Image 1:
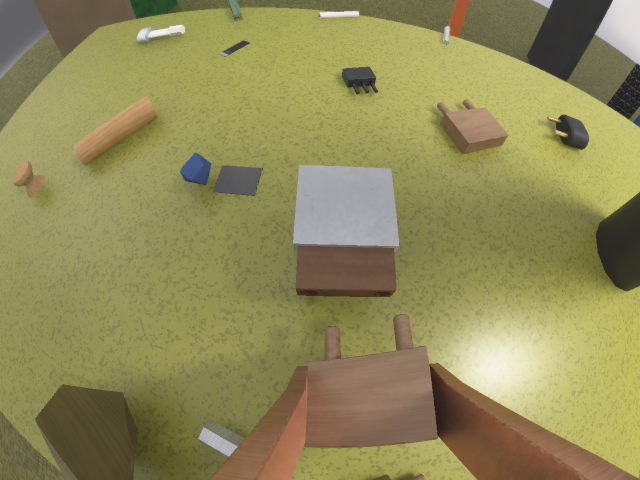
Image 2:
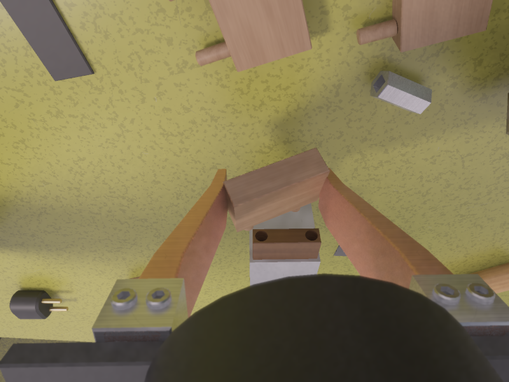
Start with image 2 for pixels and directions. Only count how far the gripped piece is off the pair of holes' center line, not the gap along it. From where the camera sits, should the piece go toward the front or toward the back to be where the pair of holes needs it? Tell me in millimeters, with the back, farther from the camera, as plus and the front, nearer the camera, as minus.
-4.5 mm

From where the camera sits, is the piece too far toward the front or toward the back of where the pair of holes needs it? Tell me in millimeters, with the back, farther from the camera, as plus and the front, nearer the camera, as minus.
+4.5 mm

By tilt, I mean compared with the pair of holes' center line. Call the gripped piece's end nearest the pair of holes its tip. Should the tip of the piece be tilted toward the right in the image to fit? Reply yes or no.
yes

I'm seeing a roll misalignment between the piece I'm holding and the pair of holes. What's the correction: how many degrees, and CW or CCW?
22° CW

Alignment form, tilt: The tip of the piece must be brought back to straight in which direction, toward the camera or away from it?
The tip must be brought back 16° toward the camera.

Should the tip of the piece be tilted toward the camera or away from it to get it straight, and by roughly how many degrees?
Toward the camera, 16°

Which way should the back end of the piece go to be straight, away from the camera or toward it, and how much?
Away from the camera, 16 degrees.

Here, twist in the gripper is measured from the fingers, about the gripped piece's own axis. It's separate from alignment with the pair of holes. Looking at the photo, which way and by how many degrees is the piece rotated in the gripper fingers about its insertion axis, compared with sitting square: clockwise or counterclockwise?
counterclockwise, 22°

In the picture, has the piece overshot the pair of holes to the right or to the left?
It has overshot to the left.

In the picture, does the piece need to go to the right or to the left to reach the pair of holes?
It needs to go to the right.

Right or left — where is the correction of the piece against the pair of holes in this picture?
Right
